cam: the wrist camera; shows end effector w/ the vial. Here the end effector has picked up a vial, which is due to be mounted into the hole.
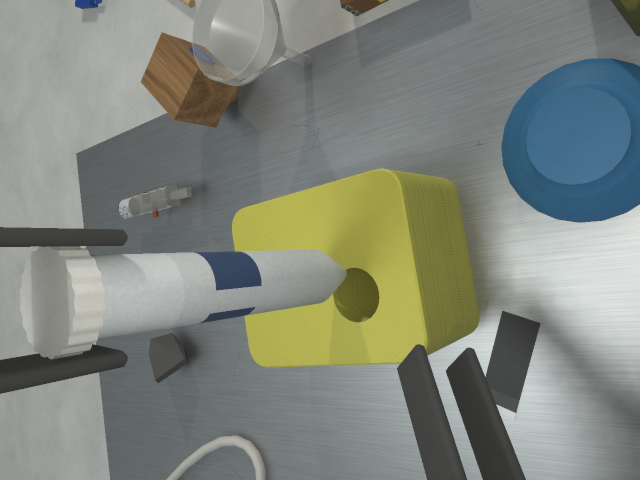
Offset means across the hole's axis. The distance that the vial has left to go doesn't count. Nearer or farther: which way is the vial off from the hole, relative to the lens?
Farther
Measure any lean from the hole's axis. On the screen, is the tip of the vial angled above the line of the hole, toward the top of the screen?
No
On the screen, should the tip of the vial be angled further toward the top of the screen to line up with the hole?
Yes
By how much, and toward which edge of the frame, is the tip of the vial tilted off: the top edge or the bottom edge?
2.0° toward the bottom edge
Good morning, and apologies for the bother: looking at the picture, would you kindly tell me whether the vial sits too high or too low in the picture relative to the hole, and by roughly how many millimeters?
Too high, by 9 mm
